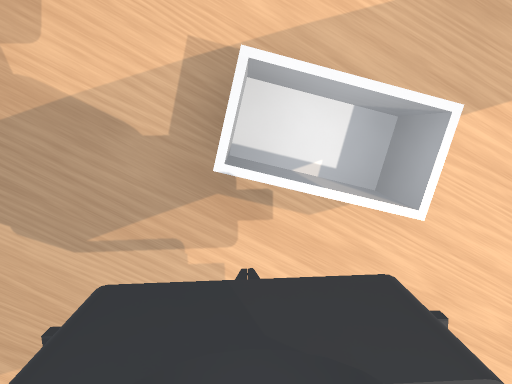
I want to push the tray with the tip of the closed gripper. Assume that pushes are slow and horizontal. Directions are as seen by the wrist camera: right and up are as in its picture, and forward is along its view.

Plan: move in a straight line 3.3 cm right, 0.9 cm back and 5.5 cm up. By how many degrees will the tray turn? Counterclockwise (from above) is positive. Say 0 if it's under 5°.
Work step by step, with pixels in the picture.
The push goes from (247, 277) to (320, 159).
In the picture, it goes mostly up.
The center of mass is at (321, 136). Projected to the push's height, it's at (333, 137).
The push's line passes through the center of mass.
Pushing up, through the center of mass, slides it with almost no turn.
Answer: 0

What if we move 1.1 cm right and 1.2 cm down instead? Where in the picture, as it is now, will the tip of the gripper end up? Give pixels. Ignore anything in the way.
(269, 302)

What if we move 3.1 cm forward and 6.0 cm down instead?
(248, 368)

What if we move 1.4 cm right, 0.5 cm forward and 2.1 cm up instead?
(276, 232)

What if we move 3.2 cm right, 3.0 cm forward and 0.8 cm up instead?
(305, 249)

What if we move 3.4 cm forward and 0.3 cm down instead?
(248, 266)

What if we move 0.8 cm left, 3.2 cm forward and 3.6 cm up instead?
(234, 200)

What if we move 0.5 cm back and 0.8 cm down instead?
(247, 297)
